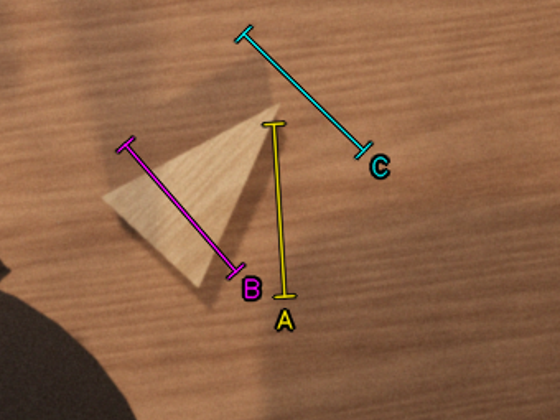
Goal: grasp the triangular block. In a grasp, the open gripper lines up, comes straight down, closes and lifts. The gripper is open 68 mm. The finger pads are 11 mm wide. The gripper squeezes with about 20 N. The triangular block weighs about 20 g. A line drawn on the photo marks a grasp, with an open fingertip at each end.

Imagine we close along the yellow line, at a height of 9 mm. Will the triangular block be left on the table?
Yes.
